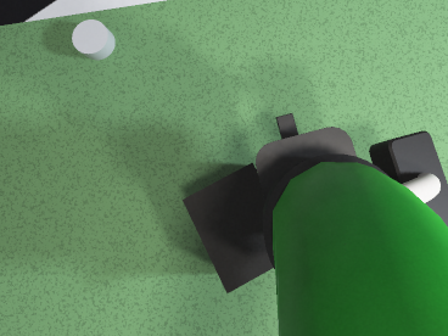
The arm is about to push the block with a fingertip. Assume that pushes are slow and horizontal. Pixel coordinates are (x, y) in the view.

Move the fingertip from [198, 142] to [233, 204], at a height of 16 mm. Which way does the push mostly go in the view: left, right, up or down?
down

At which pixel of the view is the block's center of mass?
[241, 221]

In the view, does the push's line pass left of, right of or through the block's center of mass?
Through it

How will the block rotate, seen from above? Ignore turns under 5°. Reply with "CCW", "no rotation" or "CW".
no rotation
